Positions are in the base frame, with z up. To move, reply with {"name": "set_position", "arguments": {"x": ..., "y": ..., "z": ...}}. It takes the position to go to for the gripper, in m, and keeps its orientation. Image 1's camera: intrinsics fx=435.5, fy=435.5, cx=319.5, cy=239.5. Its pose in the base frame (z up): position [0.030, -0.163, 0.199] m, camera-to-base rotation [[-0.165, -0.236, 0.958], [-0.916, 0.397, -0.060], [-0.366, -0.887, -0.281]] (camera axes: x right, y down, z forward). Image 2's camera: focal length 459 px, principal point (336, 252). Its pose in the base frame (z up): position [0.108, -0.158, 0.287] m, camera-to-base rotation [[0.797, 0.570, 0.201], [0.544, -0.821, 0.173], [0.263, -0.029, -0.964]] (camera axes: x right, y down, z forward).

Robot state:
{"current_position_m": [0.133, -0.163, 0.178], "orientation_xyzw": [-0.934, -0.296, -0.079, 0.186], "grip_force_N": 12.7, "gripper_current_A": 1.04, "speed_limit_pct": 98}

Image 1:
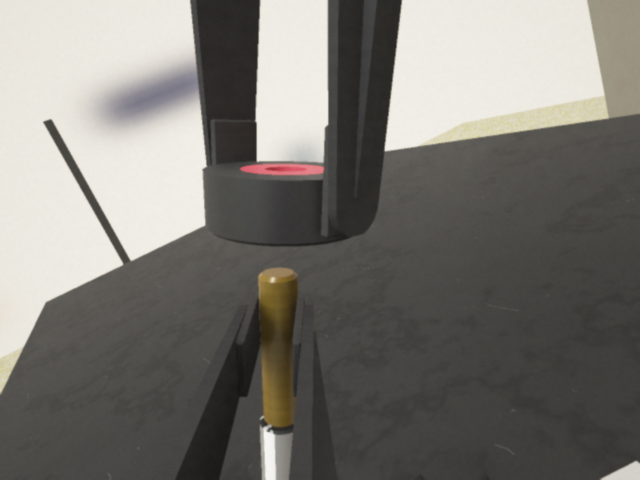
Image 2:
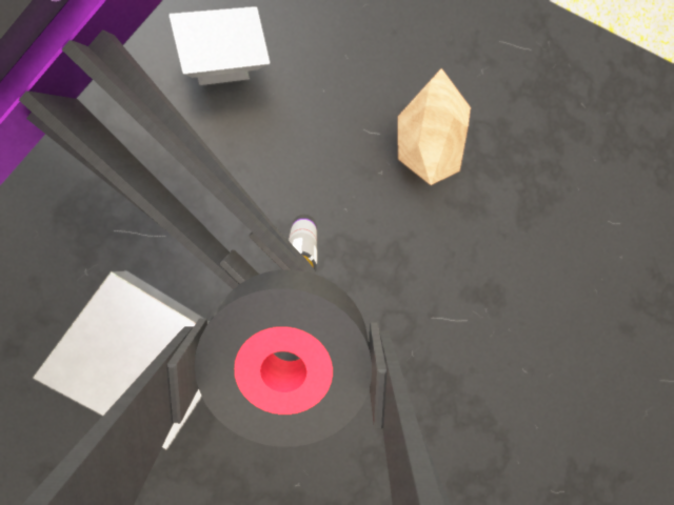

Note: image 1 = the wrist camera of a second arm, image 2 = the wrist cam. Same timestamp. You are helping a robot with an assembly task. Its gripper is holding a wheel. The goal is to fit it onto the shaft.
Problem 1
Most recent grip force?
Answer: 12.7 N
